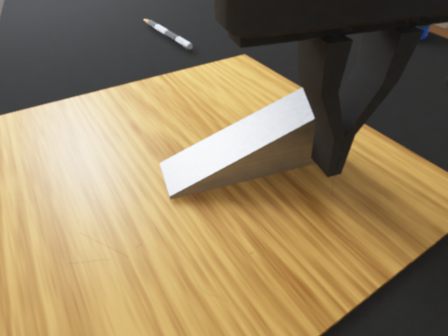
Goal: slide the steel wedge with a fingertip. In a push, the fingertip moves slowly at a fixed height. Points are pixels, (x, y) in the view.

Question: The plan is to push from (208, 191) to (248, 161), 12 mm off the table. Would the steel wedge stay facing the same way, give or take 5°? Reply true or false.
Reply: false
